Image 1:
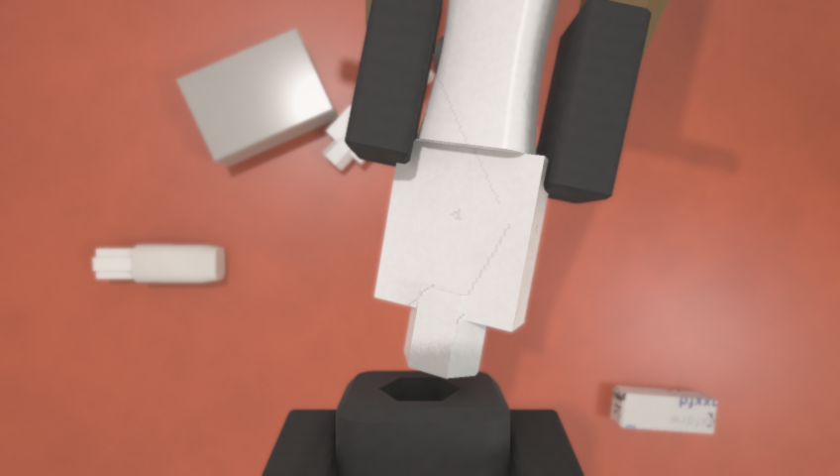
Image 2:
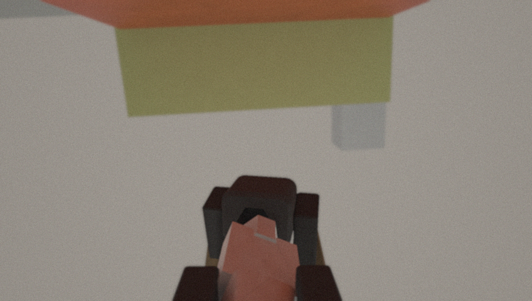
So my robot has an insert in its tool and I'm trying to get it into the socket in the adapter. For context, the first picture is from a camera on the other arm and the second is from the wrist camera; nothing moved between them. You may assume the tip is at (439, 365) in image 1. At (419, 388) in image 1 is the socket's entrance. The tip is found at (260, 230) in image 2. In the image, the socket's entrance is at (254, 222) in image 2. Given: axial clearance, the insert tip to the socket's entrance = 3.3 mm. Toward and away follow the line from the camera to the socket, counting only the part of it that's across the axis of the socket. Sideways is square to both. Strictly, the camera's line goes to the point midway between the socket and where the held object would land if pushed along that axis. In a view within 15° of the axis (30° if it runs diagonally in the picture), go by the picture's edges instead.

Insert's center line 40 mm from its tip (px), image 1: (493, 58)
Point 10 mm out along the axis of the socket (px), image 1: (419, 314)
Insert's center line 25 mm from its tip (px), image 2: (257, 288)
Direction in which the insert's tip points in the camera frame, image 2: [0.00, -0.29, 0.96]
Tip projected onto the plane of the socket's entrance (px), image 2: (262, 225)
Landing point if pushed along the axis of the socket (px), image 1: (439, 389)
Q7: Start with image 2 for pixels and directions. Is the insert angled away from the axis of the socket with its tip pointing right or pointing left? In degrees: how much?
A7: Left, 10°
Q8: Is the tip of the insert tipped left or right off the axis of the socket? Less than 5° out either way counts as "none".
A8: Left
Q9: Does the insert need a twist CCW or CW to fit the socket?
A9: It needs a 22° twist CCW.
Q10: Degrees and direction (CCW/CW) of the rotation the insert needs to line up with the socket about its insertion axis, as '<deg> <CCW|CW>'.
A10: 22 CCW
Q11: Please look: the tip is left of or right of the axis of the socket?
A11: Right
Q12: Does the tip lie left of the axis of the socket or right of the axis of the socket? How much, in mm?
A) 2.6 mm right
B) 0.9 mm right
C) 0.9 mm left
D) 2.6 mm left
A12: A
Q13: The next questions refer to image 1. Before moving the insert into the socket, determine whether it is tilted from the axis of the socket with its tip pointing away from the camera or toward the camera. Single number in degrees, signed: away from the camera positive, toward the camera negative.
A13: 1
